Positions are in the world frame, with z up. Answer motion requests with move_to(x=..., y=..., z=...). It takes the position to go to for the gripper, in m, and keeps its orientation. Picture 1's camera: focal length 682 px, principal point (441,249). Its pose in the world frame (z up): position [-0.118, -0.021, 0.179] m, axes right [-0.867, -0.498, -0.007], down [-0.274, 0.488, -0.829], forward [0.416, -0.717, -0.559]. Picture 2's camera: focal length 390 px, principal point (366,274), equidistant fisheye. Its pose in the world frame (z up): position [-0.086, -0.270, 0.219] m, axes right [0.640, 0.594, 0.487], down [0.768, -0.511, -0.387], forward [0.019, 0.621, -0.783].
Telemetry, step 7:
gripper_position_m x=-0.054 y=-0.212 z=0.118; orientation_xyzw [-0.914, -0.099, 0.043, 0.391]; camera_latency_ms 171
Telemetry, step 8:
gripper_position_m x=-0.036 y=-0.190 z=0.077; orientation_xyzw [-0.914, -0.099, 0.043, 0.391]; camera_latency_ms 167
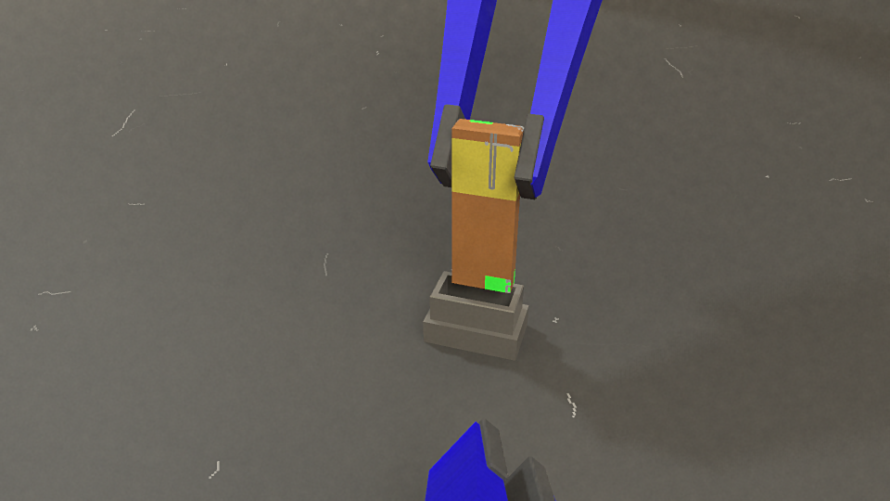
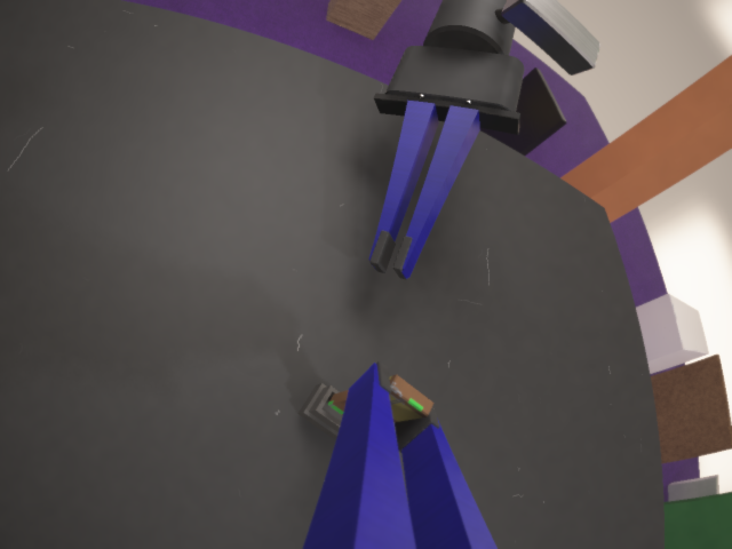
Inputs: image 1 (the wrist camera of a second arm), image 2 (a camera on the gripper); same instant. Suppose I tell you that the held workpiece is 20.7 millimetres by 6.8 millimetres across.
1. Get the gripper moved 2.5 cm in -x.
move_to(x=-0.061, y=-0.190, z=0.077)
